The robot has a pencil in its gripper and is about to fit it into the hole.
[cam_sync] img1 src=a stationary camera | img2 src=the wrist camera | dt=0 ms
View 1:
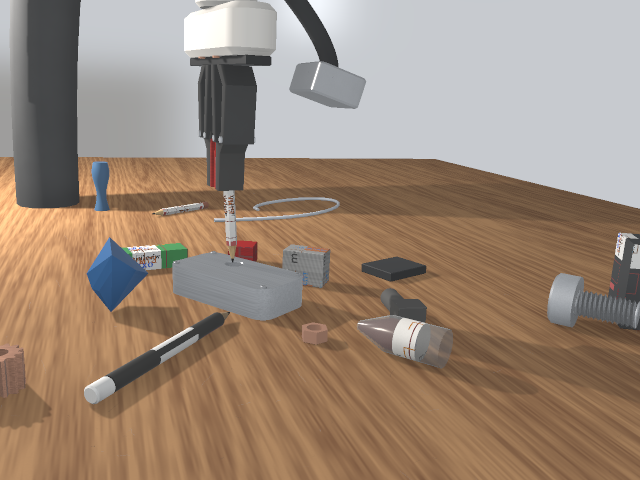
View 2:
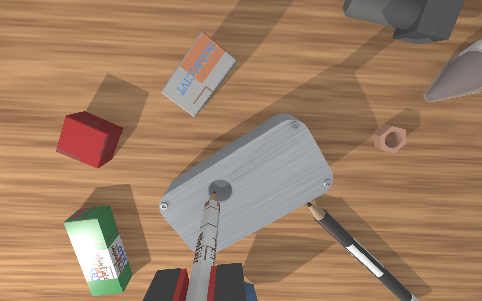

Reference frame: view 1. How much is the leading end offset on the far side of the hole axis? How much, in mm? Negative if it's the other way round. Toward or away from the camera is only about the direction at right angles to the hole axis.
3
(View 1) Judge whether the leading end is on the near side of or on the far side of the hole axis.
far side
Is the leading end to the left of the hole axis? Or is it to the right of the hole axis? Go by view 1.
left
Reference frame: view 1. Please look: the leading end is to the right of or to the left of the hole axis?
left
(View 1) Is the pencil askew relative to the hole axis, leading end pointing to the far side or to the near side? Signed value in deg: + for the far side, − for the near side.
1
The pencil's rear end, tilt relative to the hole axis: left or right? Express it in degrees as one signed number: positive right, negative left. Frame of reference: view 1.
-4
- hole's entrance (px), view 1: [234, 263]
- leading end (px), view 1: [232, 262]
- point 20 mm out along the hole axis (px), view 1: [234, 239]
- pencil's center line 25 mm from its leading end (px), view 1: [231, 232]
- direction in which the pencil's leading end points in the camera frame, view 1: [0.01, 0.96, 0.27]
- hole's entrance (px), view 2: [220, 191]
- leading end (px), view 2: [214, 191]
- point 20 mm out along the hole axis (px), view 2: [218, 208]
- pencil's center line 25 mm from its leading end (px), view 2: [210, 217]
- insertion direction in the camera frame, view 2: [-0.02, -0.30, 0.96]
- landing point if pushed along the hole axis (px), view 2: [214, 191]
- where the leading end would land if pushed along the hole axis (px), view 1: [232, 262]
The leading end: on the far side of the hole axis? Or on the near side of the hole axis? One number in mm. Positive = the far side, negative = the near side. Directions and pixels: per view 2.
1
